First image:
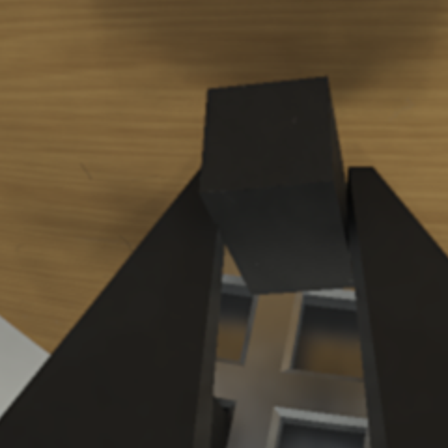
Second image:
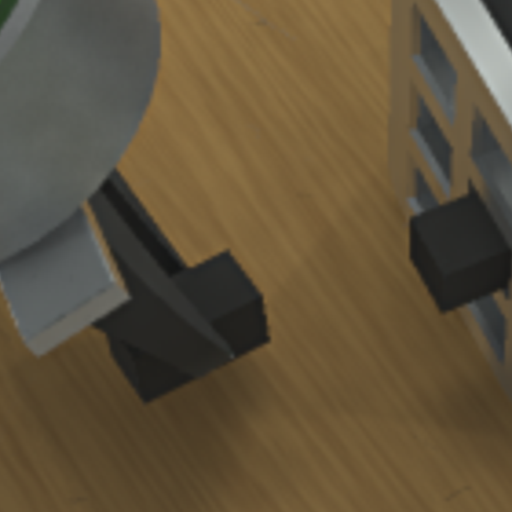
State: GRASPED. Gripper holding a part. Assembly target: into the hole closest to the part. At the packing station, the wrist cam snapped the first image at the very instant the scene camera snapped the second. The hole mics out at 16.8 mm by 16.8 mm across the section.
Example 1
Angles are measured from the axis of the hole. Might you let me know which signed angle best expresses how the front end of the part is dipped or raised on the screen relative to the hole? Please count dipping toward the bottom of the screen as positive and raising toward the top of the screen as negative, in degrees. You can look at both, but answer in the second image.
-4°
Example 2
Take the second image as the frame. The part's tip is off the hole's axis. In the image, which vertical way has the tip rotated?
Up
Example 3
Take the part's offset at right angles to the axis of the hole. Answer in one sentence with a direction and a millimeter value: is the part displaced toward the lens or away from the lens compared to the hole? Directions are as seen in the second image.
It is displaced 3.7 mm toward the lens.
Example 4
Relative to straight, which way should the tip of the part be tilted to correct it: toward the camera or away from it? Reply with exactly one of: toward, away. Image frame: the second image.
toward
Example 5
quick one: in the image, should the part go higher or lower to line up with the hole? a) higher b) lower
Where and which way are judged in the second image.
a
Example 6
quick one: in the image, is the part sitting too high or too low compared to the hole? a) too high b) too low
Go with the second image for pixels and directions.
b
